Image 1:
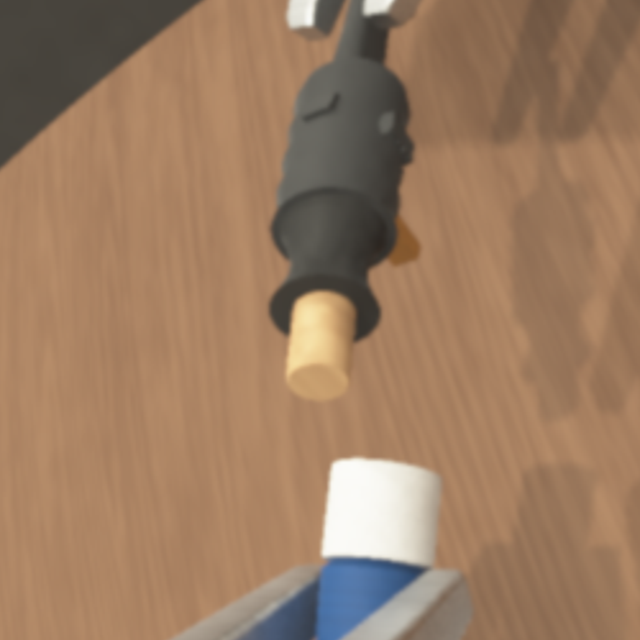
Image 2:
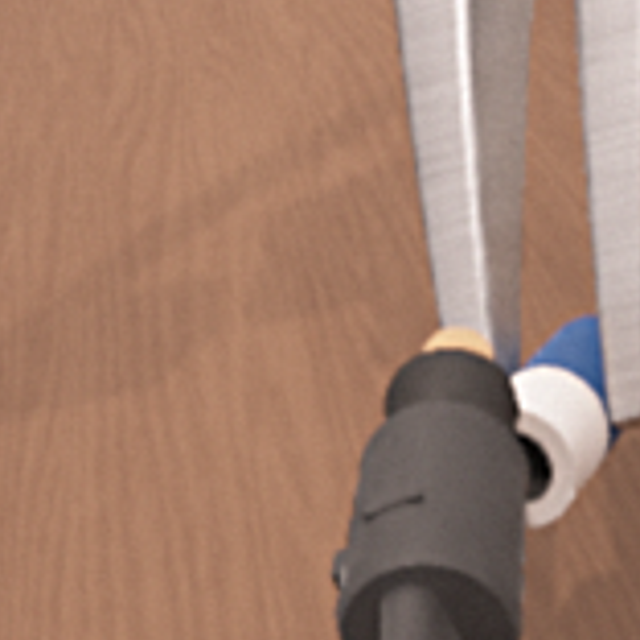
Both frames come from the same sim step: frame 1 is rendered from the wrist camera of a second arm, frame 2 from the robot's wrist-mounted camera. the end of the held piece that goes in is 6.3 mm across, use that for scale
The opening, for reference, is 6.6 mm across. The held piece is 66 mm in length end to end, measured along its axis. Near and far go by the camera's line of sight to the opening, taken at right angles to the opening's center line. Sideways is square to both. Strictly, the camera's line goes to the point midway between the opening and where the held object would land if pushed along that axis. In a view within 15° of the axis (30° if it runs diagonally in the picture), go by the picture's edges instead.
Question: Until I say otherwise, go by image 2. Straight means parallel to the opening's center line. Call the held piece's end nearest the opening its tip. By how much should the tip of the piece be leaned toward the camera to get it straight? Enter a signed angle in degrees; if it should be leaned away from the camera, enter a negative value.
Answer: 7°

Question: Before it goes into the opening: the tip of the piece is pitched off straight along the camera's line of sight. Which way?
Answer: Away from the lens

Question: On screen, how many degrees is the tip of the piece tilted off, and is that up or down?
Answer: 19°, up

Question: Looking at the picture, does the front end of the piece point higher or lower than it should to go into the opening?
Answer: higher

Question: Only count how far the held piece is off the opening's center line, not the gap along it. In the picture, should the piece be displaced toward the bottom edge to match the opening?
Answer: Yes

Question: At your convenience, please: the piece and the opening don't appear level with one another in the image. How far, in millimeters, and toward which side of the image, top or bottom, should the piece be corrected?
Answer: Toward the bottom, 10.2 mm

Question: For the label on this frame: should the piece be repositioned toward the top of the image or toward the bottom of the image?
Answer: Bottom
